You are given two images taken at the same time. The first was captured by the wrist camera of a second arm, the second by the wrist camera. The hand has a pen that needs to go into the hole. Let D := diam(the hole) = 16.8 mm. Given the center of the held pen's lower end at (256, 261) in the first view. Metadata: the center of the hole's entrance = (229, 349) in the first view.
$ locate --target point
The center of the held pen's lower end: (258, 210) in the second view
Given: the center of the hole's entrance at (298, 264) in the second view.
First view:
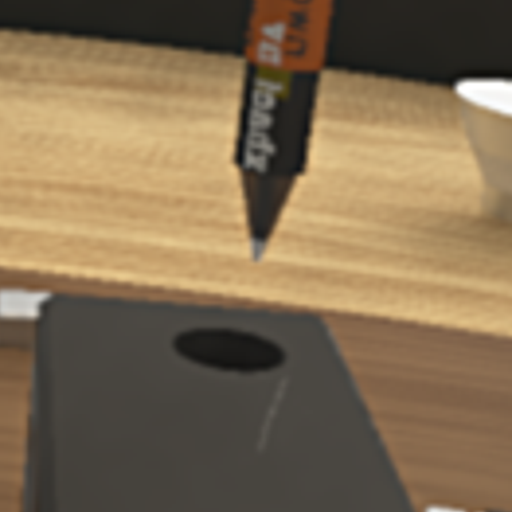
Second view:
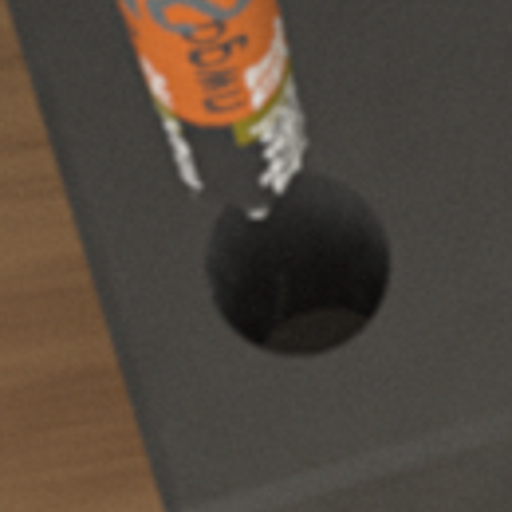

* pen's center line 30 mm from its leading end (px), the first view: (284, 54)
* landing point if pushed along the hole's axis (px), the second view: (275, 270)
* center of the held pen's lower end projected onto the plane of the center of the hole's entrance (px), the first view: (243, 350)
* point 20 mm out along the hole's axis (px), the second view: (275, 174)
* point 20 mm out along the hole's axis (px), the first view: (247, 218)
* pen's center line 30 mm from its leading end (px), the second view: (212, 46)
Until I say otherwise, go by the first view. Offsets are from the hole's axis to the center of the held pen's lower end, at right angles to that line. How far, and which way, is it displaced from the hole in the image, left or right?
2.1 mm right
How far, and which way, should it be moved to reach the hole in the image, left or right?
2.1 mm left
